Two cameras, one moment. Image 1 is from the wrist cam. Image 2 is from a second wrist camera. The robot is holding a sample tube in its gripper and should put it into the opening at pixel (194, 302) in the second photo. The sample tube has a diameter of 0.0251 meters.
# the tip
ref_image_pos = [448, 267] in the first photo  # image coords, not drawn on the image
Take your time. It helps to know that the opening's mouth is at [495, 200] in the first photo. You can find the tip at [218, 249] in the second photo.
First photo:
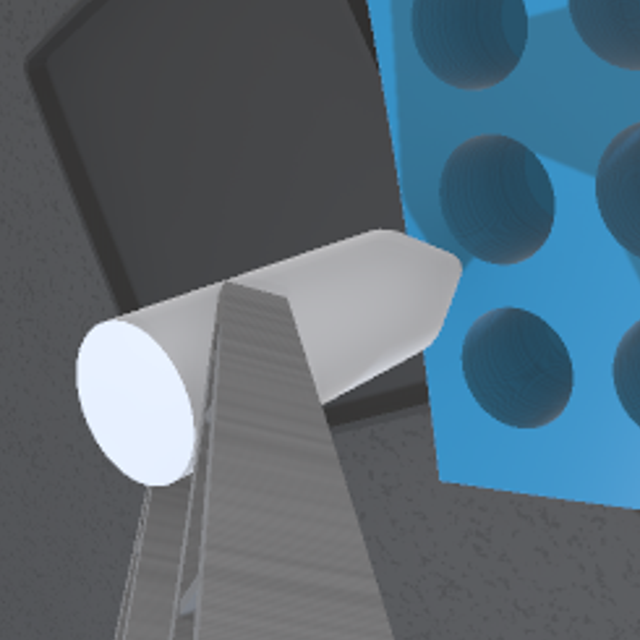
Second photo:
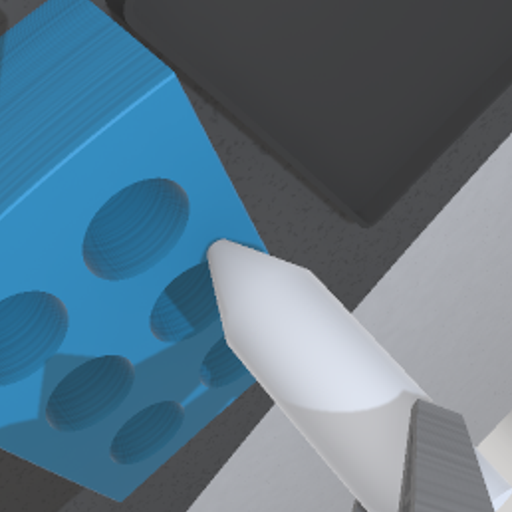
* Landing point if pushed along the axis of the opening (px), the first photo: [453, 265]
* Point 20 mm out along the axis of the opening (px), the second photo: [238, 353]
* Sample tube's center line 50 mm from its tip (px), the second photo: [346, 395]
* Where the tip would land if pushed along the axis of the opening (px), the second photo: [214, 245]
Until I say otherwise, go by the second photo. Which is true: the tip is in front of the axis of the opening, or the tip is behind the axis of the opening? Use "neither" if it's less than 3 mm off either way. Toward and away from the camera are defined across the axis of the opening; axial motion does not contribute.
In front
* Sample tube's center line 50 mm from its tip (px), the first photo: [300, 332]
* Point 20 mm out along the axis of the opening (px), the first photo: [444, 220]
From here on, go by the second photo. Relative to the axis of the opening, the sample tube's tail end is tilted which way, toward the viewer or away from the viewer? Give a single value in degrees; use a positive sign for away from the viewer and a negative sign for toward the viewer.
1
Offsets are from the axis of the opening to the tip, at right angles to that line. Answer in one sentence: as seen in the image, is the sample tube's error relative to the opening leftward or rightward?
Its error is rightward.
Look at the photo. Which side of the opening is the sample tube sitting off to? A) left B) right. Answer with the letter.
B
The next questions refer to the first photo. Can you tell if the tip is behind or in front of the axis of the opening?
Behind
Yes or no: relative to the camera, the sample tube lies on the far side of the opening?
Yes
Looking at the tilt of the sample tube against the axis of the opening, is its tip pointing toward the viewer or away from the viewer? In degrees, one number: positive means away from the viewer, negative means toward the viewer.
2
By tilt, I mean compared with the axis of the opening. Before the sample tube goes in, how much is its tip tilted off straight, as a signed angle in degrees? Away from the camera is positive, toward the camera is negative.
+2°
